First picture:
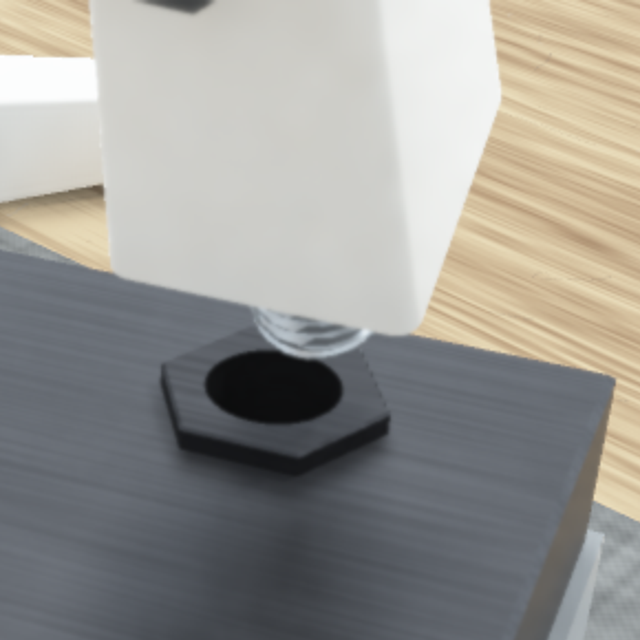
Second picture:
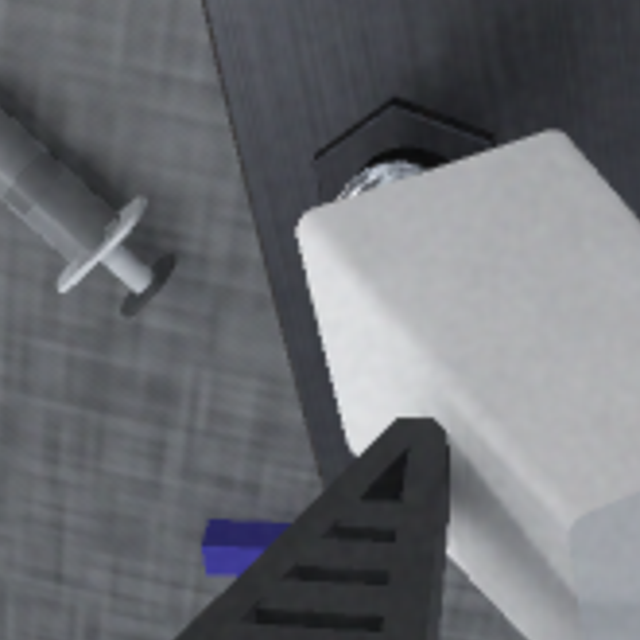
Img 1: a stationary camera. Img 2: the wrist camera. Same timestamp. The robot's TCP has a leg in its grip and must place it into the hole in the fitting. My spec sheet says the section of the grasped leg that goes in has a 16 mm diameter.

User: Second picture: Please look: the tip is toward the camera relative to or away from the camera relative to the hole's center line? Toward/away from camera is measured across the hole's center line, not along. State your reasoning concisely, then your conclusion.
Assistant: The second picture: tip at x=386, y=215, hole at x=410, y=200
The first picture: tip at x=319, y=305, hole at x=273, y=386
Let g be the gap along the axis, d the offset away from the second picture's camera, and s the offset to the right in the second picture
s ≈ -2.7 mm
In the second picture it looks 2.4 mm out along the axis: 0.5 g + 0.87 d + 0.01 s = 2.4
In the first picture it looks 9.7 mm out along the axis: 0.84 g + 0.32 d - 0.44 s = 9.7
Solving: g = 11.6 mm, d = -3.9 mm
Final answer: toward
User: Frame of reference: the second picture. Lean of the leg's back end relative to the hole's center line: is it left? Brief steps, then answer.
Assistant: Tip at x=386, y=215
50 mm back along its center line: x=554, y=406
If it were straight, that would be at x=339, y=459
The difference has a component of 203.0 px right
At about 9.79 px/mm, that's 203.0 / 9.79 = 20.7 mm
Its back end leans asin(20.7 / 50) = 24° that way, so its tip points left
Final answer: no
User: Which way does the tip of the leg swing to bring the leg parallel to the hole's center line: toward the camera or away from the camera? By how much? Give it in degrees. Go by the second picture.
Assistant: toward, 10°
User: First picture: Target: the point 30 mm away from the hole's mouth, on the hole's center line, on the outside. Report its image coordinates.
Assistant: x=289, y=158
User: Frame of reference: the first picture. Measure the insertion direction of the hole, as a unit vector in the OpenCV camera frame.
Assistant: [0.03, 0.80, 0.60]
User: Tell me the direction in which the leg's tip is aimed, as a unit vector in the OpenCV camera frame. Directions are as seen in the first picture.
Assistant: [0.21, 0.47, 0.86]
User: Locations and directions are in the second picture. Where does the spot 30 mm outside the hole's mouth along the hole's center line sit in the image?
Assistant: x=389, y=322
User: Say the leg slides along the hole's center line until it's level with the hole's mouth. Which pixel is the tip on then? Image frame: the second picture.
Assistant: x=395, y=173
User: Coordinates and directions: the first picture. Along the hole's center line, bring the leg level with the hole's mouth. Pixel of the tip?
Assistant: x=312, y=388
